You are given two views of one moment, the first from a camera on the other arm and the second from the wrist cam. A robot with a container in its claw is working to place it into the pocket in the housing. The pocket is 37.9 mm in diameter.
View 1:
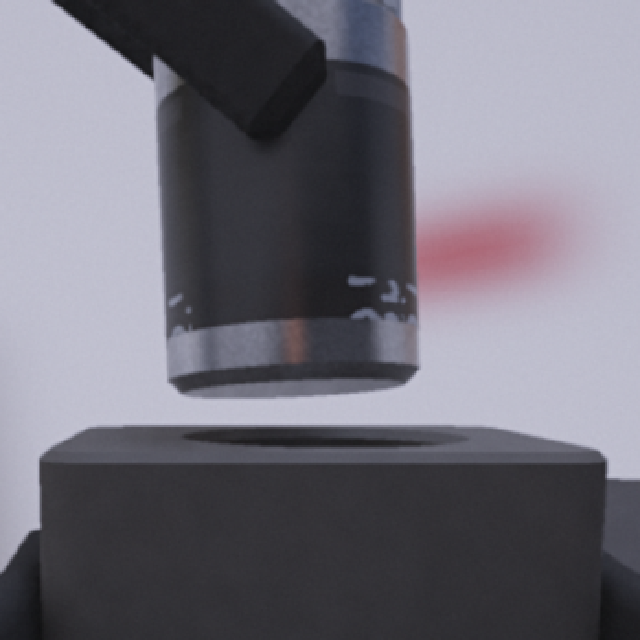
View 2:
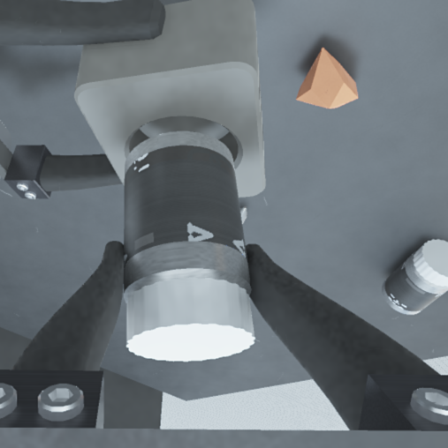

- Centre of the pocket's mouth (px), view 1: (323, 436)
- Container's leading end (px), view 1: (293, 390)
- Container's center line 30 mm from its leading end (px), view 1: (284, 178)
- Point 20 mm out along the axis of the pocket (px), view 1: (325, 295)
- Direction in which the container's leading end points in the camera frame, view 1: [0.04, 1.00, 0.03]
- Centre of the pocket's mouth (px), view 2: (182, 155)
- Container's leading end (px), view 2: (178, 164)
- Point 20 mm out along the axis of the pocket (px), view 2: (180, 205)
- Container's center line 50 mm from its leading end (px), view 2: (187, 305)
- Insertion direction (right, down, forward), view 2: [0.07, -0.90, 0.43]
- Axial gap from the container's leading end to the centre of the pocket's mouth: 6.6 mm
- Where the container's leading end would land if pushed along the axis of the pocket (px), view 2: (179, 147)
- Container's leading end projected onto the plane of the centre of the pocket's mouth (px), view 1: (292, 436)

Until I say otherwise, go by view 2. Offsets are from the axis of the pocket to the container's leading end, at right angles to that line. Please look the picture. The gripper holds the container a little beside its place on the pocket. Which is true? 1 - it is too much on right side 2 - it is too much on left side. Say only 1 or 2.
2

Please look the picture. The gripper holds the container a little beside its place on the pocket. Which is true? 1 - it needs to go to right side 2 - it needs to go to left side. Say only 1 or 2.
1

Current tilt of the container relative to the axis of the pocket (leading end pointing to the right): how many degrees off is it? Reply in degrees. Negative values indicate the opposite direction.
-5

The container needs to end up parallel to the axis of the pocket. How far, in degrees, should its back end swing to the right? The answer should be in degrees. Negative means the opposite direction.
-5

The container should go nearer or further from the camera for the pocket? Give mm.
Further, 4.3 mm.

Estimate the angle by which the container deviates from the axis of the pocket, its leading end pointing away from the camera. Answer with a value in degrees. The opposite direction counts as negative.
4

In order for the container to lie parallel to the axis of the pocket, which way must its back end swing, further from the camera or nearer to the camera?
Further
